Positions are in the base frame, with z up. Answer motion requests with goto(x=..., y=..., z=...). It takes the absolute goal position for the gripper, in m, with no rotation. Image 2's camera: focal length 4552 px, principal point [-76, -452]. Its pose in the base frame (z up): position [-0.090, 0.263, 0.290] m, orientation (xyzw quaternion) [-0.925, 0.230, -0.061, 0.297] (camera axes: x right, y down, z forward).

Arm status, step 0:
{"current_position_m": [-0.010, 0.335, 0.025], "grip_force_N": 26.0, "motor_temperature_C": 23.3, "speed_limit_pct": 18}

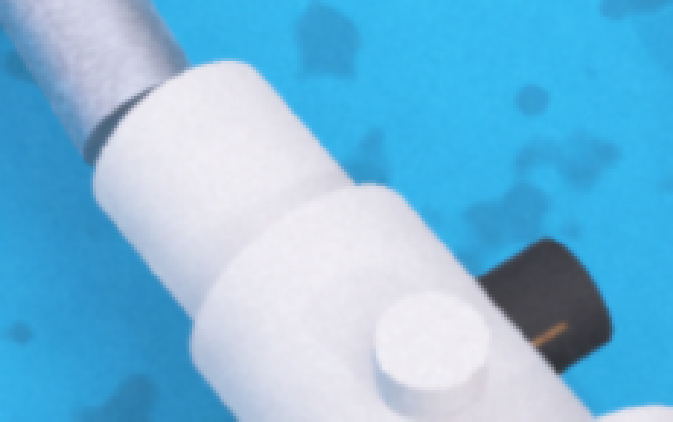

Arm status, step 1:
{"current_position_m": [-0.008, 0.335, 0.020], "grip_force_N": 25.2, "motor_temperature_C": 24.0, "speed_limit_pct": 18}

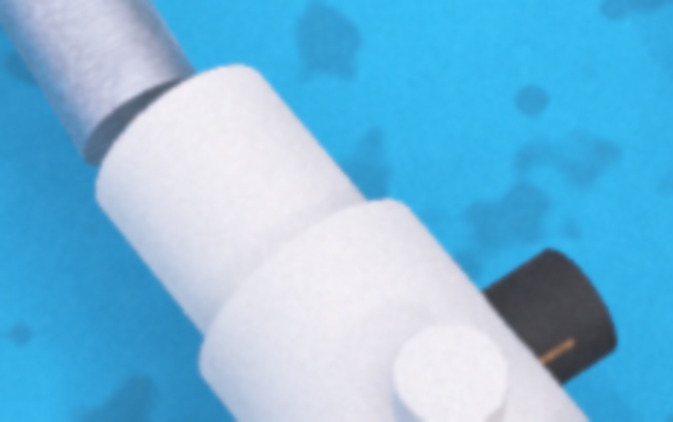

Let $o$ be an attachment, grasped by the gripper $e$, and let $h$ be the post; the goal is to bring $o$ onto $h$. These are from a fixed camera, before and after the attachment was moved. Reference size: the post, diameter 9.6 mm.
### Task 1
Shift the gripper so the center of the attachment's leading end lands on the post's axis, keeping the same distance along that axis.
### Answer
goto(x=-0.009, y=0.335, z=0.019)
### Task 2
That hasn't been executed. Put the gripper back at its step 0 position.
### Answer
goto(x=-0.010, y=0.335, z=0.025)
